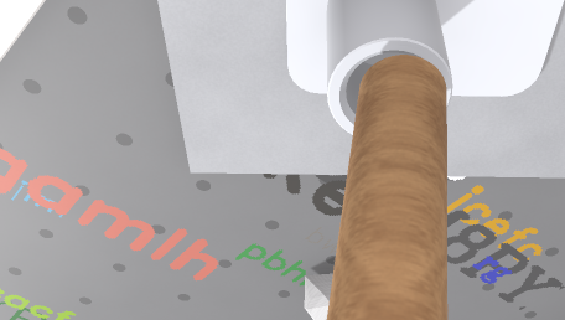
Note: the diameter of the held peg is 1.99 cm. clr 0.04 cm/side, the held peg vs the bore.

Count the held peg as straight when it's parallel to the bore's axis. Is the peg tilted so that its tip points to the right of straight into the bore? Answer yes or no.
yes
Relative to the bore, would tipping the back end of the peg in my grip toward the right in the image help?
Yes
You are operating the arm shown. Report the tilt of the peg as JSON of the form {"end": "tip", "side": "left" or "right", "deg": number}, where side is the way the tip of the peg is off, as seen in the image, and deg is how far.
{"end": "tip", "side": "right", "deg": 7}
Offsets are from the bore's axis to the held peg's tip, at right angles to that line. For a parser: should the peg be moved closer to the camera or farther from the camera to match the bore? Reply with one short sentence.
It should be moved farther from the camera.
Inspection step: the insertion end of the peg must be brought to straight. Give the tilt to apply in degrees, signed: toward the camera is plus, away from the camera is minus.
2°
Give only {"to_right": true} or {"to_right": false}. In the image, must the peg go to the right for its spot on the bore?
{"to_right": false}
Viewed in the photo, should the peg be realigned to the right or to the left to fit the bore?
Left
